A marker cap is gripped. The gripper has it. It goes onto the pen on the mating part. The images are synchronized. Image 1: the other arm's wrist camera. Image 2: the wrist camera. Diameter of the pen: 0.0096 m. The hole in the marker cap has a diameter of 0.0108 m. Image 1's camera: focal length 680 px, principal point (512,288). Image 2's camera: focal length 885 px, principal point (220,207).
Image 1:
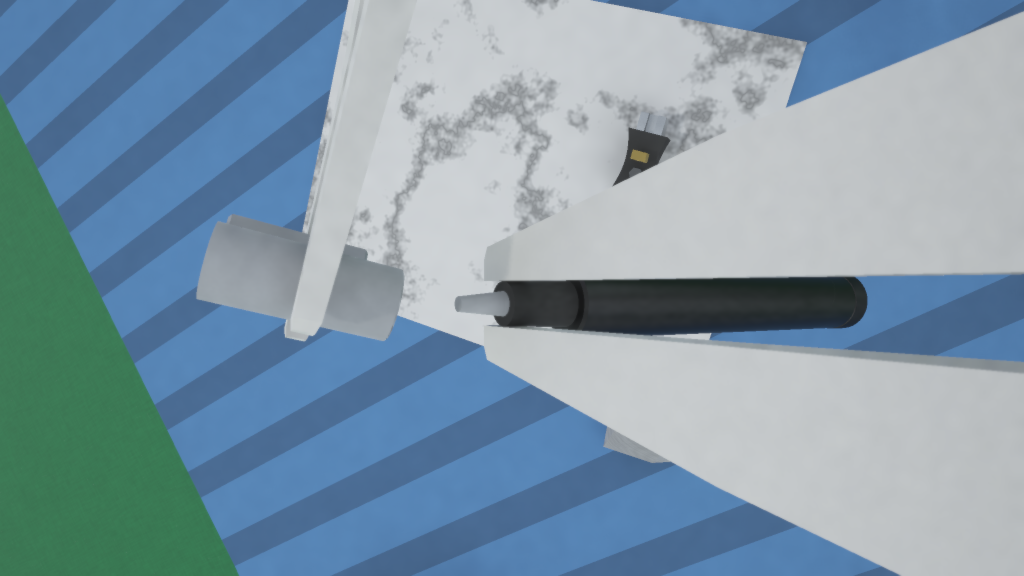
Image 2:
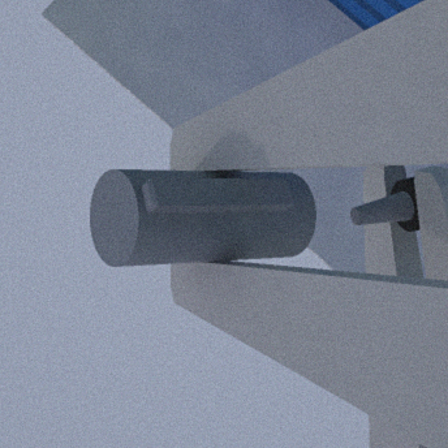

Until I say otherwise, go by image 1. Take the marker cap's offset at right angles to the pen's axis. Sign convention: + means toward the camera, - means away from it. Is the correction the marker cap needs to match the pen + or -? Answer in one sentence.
The correction is +.
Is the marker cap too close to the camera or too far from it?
Too far
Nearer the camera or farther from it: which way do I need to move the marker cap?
Nearer the camera.
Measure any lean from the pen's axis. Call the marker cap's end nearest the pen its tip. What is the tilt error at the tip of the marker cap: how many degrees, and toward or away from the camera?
12° toward the camera
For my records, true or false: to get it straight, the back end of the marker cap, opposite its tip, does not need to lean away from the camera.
True
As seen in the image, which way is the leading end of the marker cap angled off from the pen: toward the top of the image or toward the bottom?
bottom
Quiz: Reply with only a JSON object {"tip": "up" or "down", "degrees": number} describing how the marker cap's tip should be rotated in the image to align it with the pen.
{"tip": "up", "degrees": 14}
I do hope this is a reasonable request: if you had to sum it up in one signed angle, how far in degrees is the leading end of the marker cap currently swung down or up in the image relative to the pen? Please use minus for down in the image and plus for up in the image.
-14°
